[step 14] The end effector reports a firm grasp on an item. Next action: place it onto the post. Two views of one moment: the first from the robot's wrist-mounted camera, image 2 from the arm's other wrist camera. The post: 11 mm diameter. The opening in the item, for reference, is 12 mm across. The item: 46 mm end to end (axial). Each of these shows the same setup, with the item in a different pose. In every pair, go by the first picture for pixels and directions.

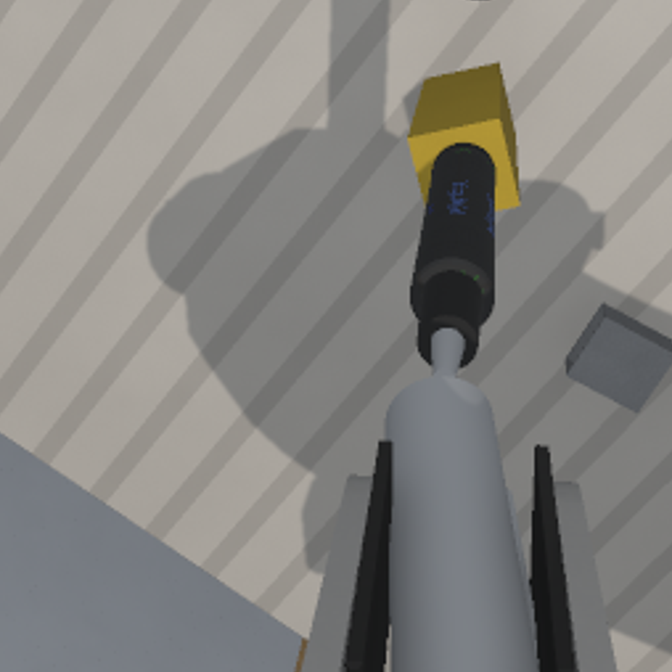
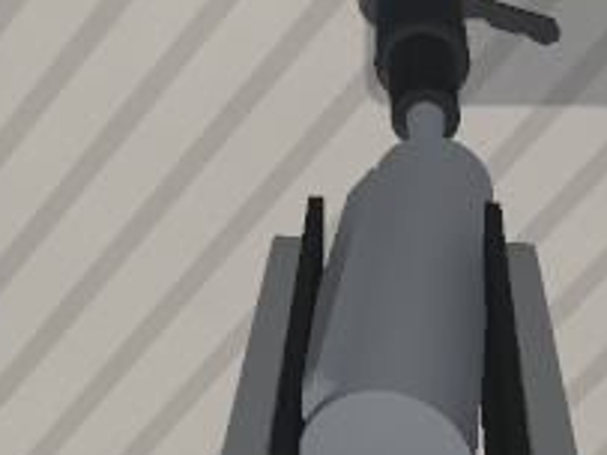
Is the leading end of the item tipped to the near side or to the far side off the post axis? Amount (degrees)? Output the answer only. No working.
5° to the near side

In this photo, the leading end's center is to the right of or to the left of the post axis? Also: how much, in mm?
0.2 mm left

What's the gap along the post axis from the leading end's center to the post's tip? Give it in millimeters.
8.5 mm

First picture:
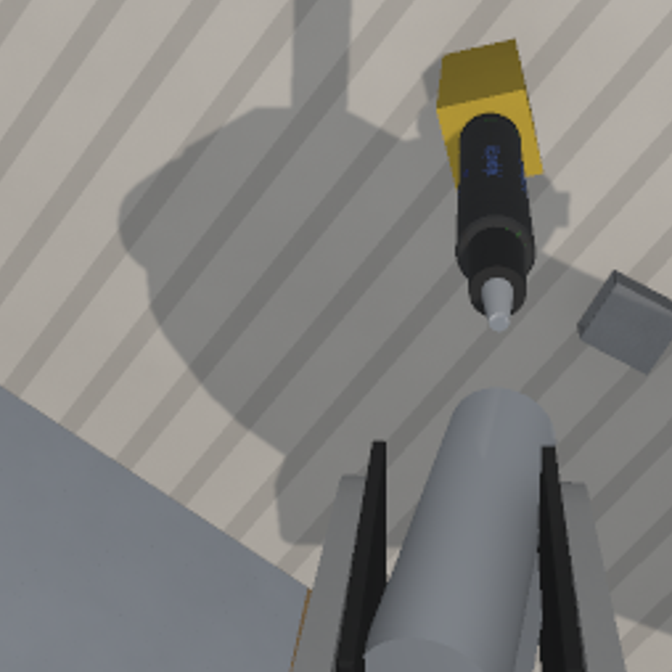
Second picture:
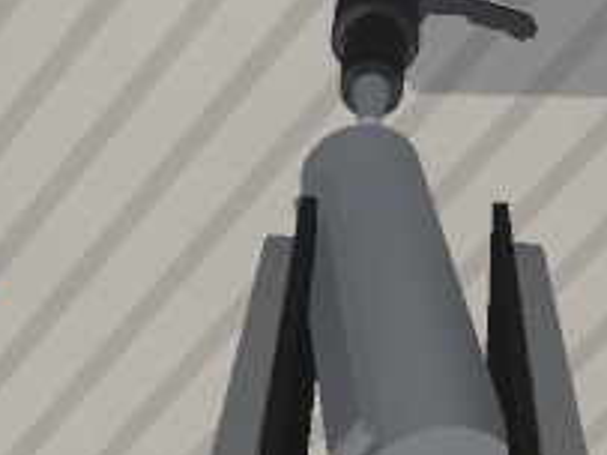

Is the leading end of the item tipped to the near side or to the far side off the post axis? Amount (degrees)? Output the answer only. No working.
2° to the far side

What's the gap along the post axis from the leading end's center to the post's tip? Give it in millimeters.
21.2 mm

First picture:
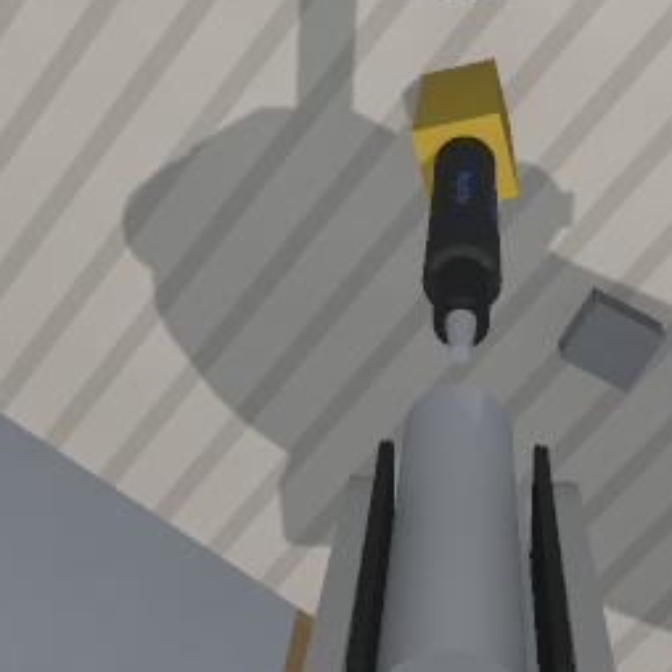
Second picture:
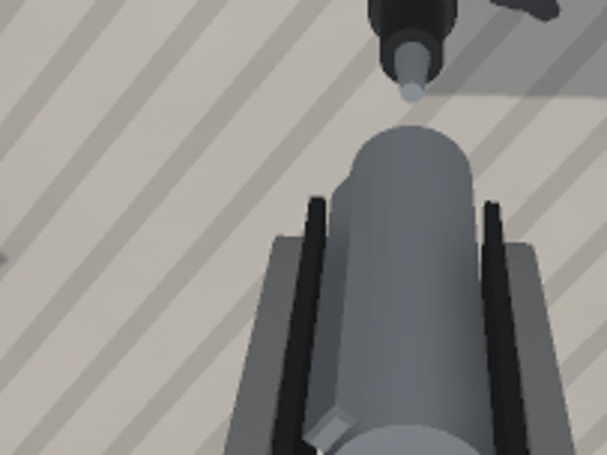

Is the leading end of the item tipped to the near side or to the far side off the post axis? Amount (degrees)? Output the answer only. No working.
0°

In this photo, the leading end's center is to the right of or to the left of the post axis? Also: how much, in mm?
0.0 mm

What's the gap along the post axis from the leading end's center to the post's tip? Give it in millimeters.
20.5 mm

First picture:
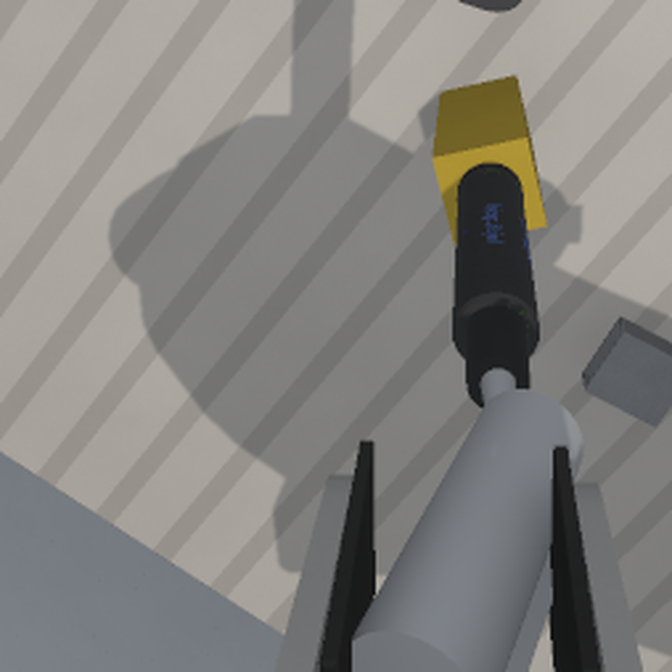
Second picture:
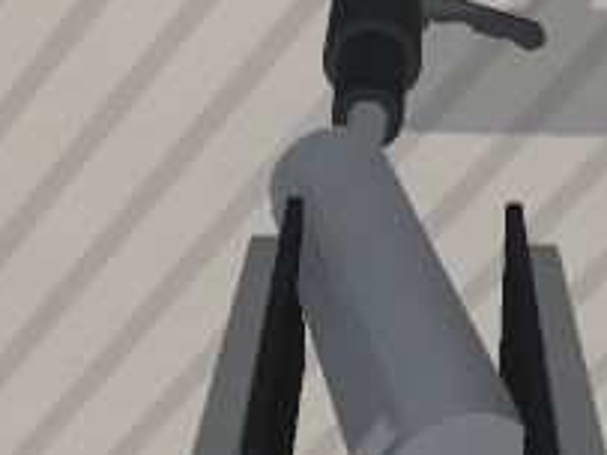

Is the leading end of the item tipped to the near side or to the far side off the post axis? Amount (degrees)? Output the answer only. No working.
2° to the far side

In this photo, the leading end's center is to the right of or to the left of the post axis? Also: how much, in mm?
4.2 mm right

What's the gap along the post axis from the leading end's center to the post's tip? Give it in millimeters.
3.4 mm

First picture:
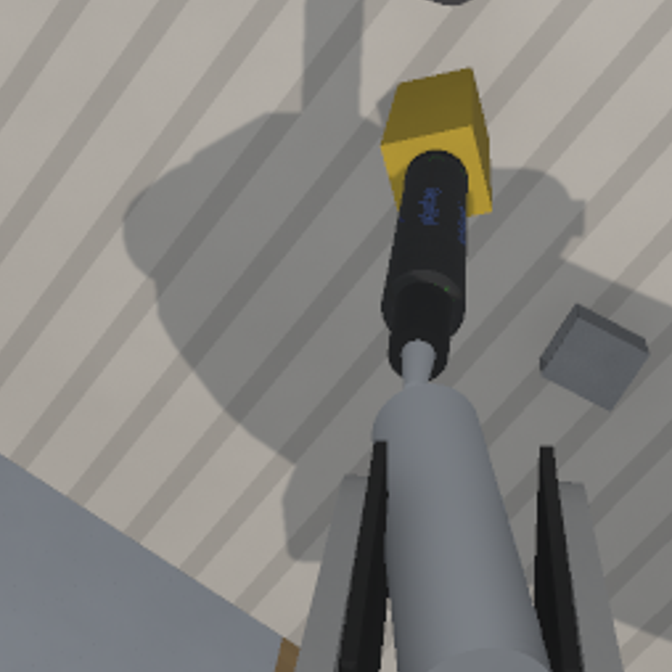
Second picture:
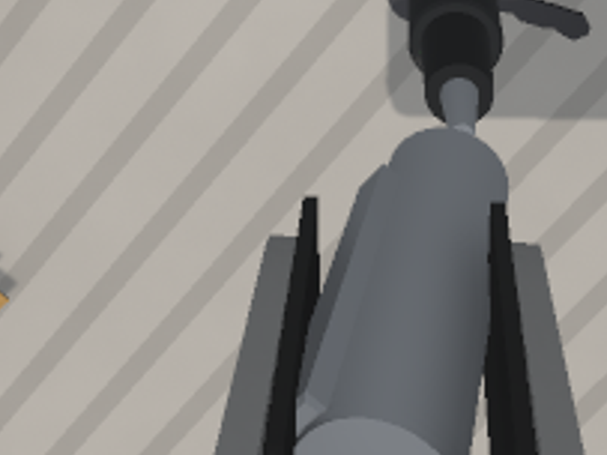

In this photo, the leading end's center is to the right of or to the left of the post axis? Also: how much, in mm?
2.2 mm right

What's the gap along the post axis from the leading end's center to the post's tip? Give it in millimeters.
10.1 mm

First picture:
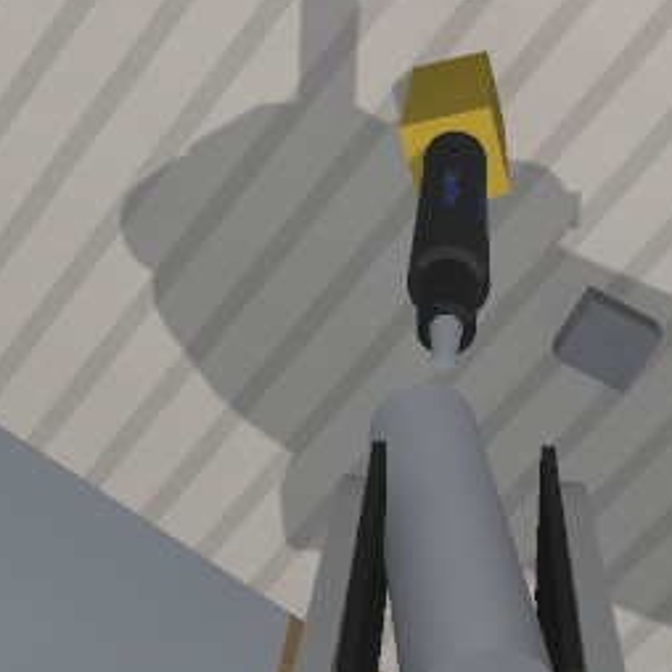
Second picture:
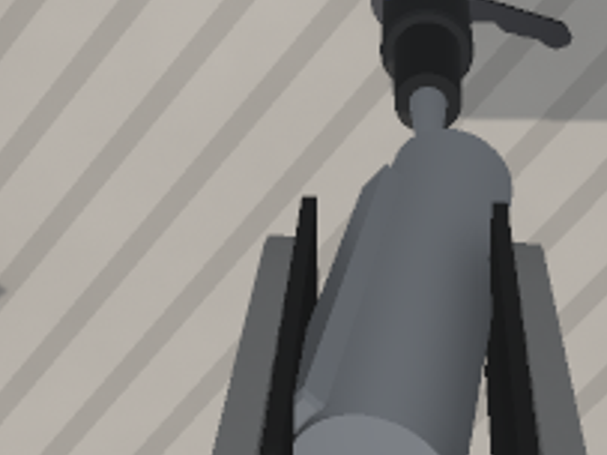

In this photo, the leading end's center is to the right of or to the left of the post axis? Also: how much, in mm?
2.5 mm left

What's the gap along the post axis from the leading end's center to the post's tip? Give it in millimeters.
13.0 mm
